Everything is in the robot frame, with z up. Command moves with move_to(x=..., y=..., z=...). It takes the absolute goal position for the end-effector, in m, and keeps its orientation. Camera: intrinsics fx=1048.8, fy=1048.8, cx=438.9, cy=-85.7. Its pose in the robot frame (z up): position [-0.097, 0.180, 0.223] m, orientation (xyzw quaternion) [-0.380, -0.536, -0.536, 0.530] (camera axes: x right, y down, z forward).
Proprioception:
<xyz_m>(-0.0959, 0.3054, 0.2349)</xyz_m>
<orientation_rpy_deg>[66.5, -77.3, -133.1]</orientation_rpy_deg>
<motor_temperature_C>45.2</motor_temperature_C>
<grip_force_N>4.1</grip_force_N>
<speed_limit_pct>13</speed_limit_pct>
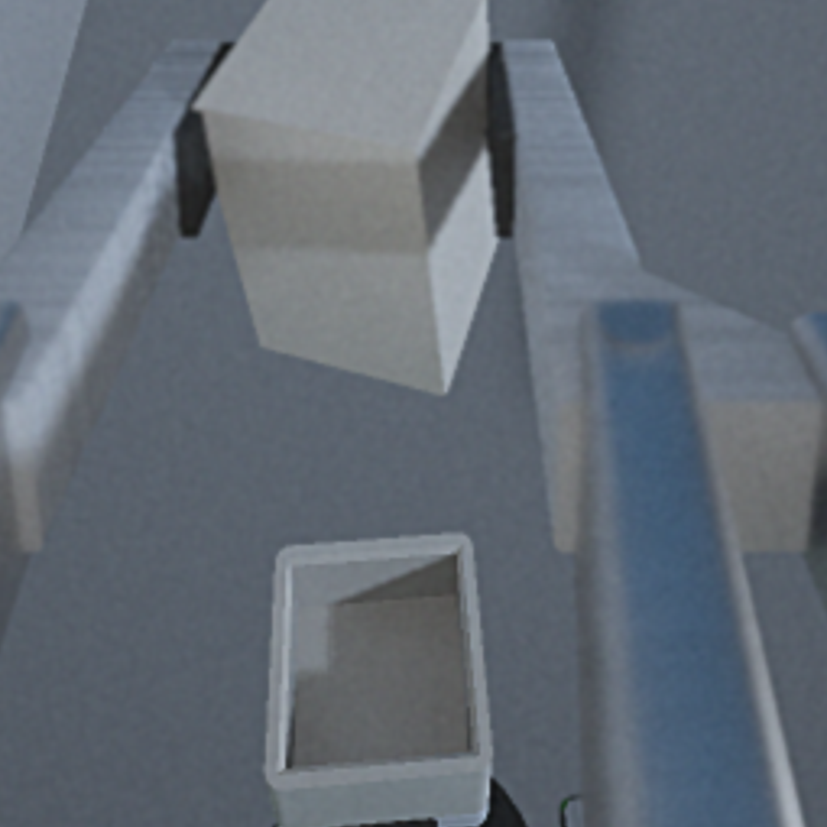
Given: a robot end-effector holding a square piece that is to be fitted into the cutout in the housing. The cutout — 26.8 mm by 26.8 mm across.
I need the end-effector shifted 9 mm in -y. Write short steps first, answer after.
Now at (-0.0959, 0.3054, 0.2349)
Move by (0.0000, -0.0090, 0.0000)
x: -0.0959 + 0.0000 = -0.0959
y: 0.3054 - 0.0090 = 0.2964
z: 0.2349 + 0.0000 = 0.2349
Final answer: move_to(x=-0.0959, y=0.2964, z=0.2349)

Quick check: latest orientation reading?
[66.5, -77.3, -133.1]
